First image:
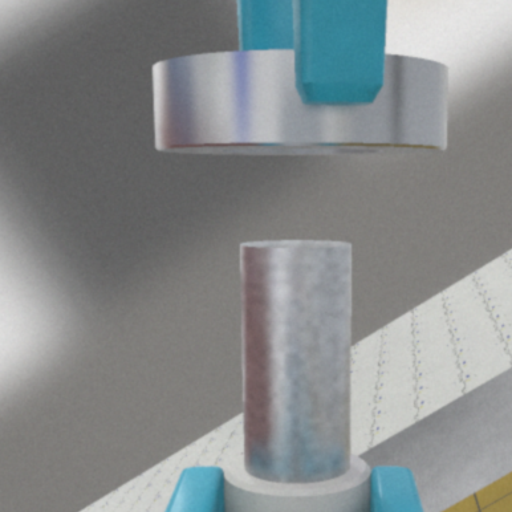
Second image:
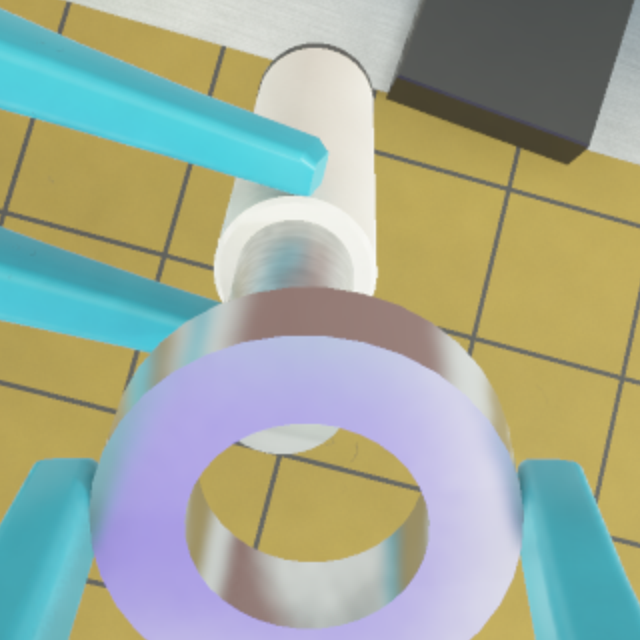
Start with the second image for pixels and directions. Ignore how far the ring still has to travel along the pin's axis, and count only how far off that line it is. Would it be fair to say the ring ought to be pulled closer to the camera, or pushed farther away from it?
pulled
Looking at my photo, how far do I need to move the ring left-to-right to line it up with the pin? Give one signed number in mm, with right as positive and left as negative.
-3 mm
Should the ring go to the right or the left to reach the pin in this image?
The left
